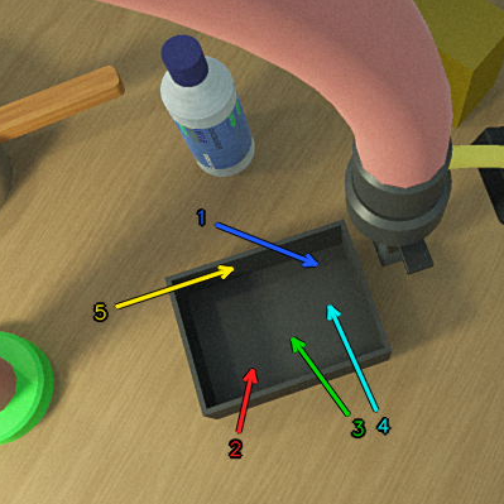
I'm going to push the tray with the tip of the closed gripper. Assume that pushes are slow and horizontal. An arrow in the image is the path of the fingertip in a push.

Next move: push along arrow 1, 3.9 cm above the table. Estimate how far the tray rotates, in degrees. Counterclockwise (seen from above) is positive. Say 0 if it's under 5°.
-24
